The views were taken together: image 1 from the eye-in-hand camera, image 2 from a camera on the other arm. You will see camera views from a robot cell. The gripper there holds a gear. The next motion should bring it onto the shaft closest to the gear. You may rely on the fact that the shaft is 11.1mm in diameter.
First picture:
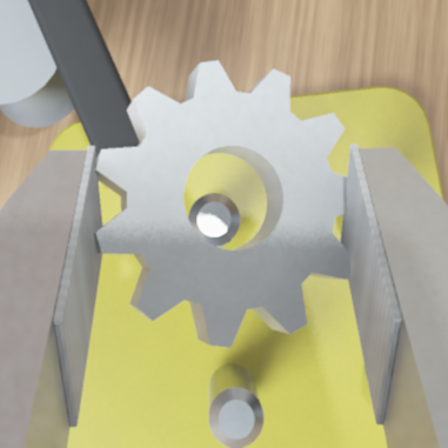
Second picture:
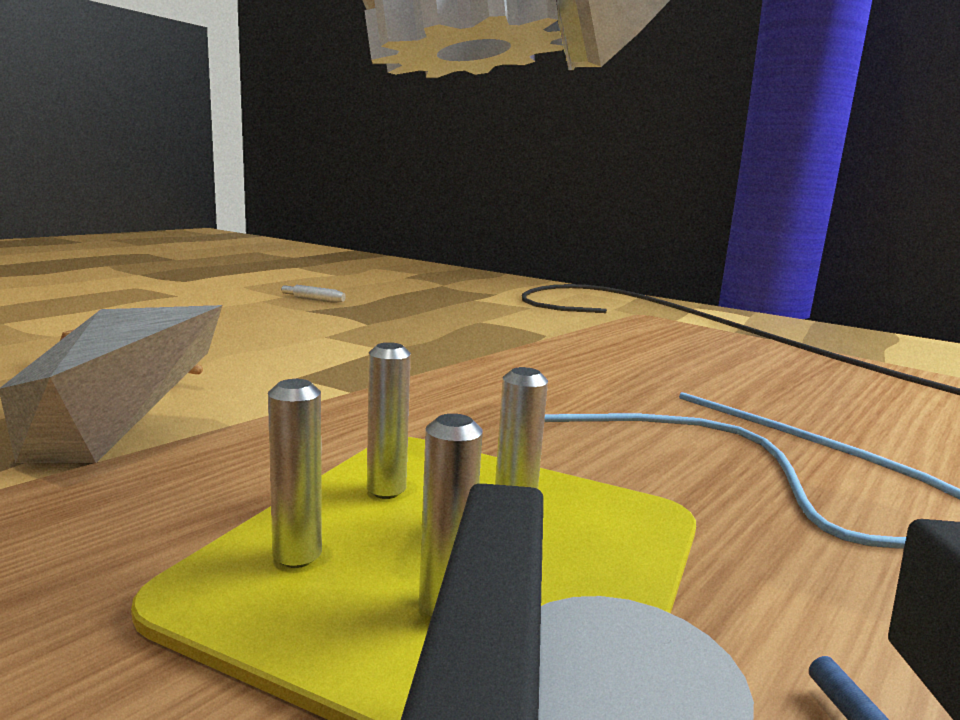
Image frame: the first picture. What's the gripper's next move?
Swing the gear's upper end 12° left, pivoting on its leading end. Move the gear 0.6 mm left and 0.9 mm toward the top of the picture. Then slide it straight on.
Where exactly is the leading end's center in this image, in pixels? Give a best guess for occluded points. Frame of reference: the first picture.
(220, 201)
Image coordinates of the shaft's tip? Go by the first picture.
(214, 219)
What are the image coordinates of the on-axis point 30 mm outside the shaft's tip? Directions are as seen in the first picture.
(214, 210)
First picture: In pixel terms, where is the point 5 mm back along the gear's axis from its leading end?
(229, 198)
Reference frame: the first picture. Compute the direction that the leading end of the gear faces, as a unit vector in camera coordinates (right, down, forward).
[-0.20, 0.28, 0.94]
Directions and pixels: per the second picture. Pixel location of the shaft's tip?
(454, 419)
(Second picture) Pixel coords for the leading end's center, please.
(473, 50)
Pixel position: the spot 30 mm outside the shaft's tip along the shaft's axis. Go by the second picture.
(462, 265)
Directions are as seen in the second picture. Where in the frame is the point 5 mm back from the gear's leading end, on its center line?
(470, 18)
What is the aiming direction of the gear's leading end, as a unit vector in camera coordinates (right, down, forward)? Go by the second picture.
[0.12, 0.98, 0.18]
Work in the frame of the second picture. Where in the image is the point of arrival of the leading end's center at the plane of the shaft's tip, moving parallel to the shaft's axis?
(454, 417)
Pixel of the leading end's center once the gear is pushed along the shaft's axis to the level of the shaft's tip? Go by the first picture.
(217, 223)
